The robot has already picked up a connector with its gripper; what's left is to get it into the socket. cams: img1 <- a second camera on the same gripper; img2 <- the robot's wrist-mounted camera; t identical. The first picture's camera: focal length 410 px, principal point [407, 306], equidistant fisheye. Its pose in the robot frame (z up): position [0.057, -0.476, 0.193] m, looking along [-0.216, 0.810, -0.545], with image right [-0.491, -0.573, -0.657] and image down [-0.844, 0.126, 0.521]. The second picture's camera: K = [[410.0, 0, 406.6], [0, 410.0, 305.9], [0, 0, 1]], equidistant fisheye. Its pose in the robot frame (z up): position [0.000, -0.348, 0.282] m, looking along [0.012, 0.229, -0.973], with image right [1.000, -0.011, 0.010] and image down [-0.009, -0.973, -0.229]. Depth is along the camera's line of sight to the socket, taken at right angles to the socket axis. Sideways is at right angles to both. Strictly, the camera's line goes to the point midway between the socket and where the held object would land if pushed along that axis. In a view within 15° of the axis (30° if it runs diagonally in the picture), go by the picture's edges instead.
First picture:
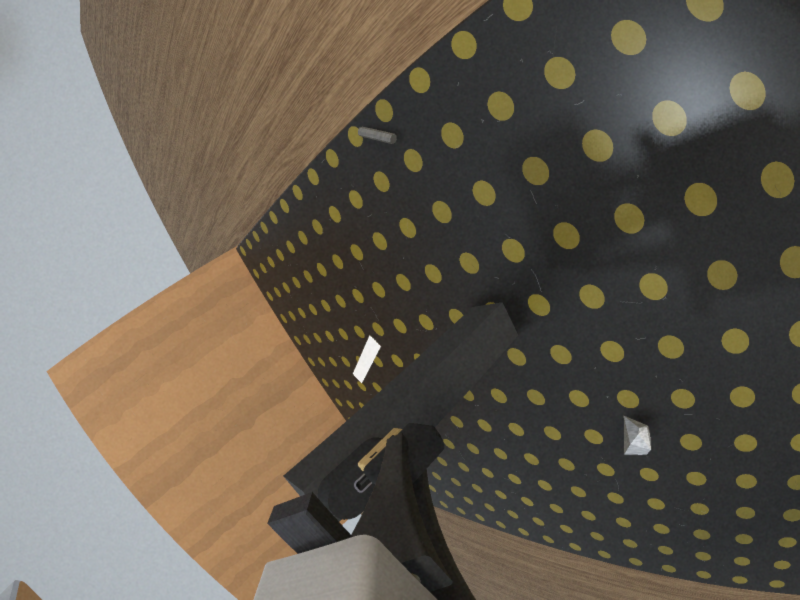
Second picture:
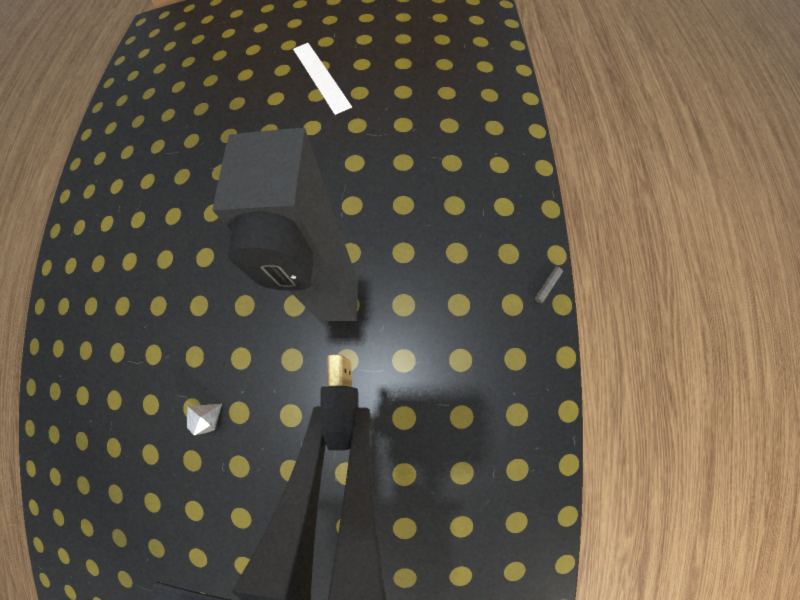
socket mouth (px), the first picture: [374, 472]
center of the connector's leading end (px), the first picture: [379, 449]
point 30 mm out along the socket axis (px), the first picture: [410, 486]
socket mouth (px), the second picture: [279, 276]
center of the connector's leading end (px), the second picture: [340, 358]
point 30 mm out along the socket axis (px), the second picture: [273, 358]
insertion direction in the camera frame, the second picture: [0.00, -0.97, 0.23]
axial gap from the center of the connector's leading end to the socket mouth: 29.3 mm
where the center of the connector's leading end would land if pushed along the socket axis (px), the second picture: [343, 275]
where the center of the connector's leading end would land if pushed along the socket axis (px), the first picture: [346, 438]
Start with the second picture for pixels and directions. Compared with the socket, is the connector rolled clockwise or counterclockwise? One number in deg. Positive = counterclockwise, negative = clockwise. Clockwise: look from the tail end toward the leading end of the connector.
1
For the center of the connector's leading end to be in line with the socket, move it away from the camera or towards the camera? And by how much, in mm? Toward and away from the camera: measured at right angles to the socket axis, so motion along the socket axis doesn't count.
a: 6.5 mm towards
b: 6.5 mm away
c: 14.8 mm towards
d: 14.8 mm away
b
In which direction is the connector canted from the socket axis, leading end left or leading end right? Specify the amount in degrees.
2° left
